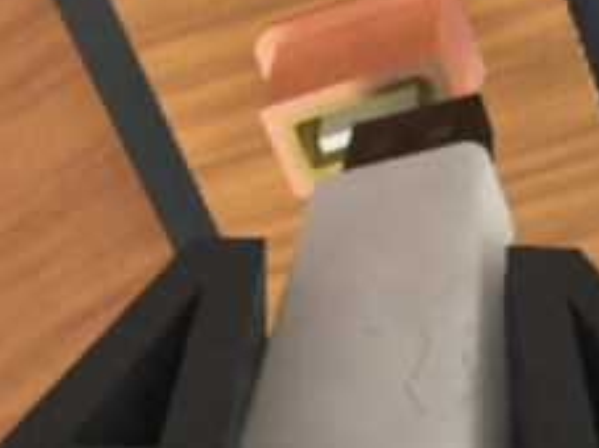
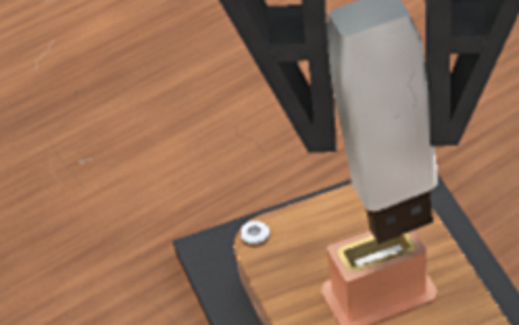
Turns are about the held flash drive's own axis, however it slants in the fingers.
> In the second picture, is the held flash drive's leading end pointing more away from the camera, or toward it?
away

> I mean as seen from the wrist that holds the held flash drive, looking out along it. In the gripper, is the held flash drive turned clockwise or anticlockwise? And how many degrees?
anticlockwise, 20.0°
